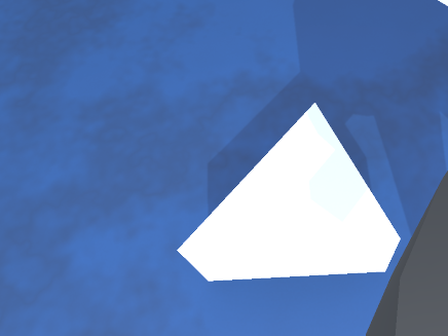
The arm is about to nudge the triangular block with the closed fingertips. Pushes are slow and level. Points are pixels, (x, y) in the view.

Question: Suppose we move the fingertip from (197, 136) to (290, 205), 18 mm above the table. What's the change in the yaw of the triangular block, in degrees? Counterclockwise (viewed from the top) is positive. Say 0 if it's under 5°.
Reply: 0
